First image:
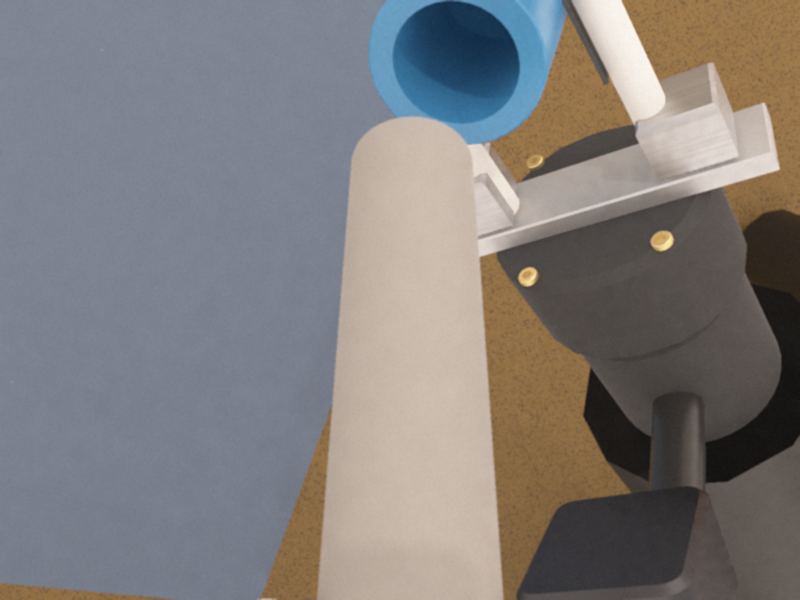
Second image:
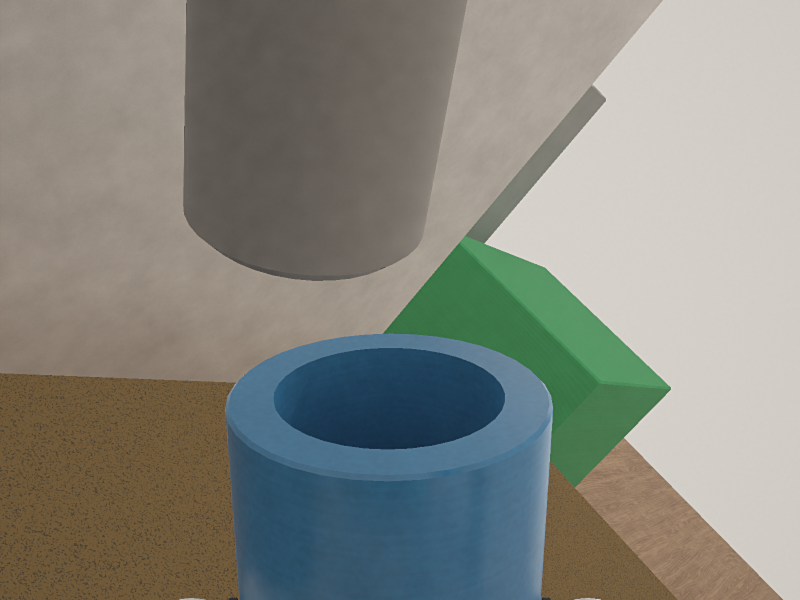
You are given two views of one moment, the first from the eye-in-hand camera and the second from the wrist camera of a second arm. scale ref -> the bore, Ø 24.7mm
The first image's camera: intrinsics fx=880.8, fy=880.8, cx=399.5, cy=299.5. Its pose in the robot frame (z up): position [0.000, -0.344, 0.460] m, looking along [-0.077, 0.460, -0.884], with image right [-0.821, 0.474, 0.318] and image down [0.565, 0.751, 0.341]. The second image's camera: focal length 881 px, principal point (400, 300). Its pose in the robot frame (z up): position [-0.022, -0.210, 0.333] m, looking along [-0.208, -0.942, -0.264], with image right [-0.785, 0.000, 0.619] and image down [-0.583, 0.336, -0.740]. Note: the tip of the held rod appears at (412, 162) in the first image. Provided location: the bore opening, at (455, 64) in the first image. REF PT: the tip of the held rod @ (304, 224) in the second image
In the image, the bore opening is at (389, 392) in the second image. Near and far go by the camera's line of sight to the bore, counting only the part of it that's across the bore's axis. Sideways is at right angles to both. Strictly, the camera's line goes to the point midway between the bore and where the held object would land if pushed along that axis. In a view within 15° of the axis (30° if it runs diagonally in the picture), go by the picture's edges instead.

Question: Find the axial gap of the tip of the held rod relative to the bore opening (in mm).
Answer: 20.4 mm

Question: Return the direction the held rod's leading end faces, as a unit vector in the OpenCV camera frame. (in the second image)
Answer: [-0.15, 0.83, 0.54]

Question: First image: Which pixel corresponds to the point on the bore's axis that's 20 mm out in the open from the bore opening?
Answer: (430, 113)

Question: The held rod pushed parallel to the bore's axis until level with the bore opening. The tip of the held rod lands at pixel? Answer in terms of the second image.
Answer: (312, 423)

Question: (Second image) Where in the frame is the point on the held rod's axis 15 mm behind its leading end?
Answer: (321, 66)

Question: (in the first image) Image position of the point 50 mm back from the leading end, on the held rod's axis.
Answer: (411, 383)

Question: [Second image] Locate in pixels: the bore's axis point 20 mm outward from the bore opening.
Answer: (388, 210)

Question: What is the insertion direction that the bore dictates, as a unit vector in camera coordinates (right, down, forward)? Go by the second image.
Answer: [0.00, 0.94, 0.34]

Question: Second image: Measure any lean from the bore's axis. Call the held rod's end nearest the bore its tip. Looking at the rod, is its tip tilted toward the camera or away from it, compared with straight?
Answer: away

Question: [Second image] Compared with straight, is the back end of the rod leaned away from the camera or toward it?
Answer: Toward the camera

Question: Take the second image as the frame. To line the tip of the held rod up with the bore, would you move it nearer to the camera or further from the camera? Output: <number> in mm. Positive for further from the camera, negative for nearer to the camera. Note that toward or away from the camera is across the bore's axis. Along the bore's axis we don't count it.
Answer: +6.6

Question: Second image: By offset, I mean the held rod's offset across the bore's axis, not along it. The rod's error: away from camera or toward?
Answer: Toward the camera.

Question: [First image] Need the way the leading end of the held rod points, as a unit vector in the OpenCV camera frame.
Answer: [0.01, -0.74, 0.68]

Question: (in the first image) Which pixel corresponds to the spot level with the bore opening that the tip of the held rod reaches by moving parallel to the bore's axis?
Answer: (437, 110)
